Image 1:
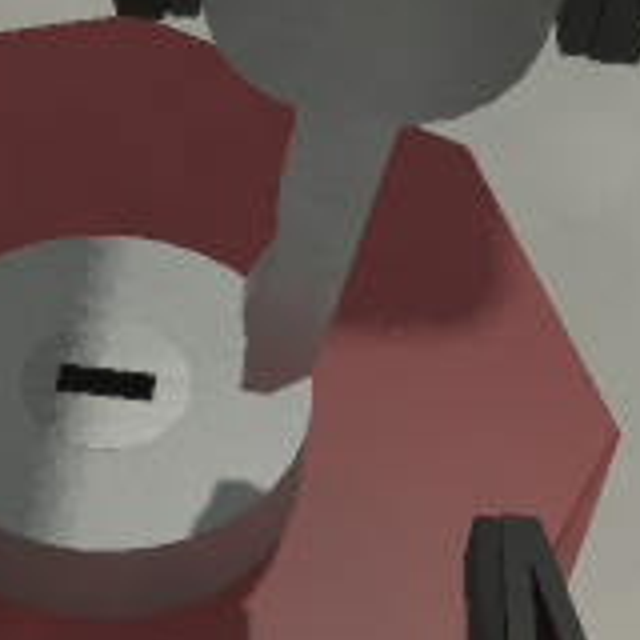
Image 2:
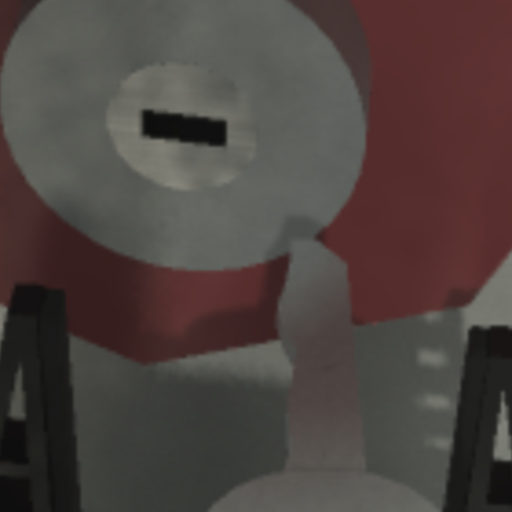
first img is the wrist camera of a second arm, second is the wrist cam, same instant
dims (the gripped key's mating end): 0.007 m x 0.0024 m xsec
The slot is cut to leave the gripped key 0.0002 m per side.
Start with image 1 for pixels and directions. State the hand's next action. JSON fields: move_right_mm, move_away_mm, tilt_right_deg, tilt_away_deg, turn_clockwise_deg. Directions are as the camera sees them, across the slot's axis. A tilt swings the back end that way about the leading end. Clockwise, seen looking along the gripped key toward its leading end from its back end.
{"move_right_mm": -11.0, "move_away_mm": 5.9, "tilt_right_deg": -7, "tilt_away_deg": 2, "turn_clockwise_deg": 2}
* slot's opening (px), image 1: (106, 382)
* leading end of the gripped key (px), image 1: (255, 379)
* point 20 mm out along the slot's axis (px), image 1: (107, 189)
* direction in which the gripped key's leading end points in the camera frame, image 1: [-0.21, 0.55, 0.81]
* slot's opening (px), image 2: (183, 128)
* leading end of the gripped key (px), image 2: (302, 250)
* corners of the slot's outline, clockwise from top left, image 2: (140, 108), (227, 119), (225, 147), (140, 136)
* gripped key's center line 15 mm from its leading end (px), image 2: (311, 374)
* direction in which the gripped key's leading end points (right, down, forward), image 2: [-0.08, -0.80, 0.59]
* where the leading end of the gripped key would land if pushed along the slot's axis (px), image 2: (310, 191)
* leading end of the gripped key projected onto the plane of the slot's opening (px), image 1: (248, 450)
